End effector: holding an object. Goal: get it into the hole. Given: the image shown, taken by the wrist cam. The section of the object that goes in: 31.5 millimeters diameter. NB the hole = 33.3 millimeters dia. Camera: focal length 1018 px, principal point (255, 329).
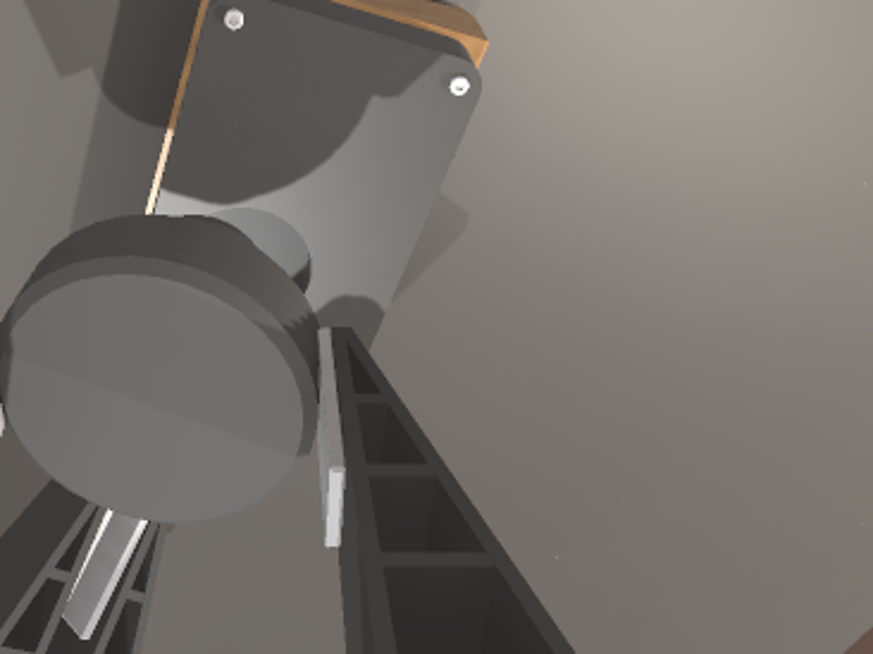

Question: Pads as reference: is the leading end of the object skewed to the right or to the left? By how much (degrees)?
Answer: 9° right
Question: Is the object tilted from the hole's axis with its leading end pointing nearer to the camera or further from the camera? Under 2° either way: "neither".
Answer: neither
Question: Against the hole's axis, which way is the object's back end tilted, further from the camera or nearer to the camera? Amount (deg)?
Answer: 1° further
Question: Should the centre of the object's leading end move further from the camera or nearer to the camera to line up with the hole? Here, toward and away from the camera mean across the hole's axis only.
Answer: Further
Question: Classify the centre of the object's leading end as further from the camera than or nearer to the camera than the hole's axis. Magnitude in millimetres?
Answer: 15.0 mm nearer
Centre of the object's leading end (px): (202, 270)
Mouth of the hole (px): (242, 269)
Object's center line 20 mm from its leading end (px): (182, 323)
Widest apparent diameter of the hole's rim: 138 px
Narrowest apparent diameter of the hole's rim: 118 px
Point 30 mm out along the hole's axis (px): (241, 340)
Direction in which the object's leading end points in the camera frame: [0.15, -0.55, 0.82]
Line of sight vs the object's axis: 33°
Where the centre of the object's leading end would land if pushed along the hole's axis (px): (207, 211)
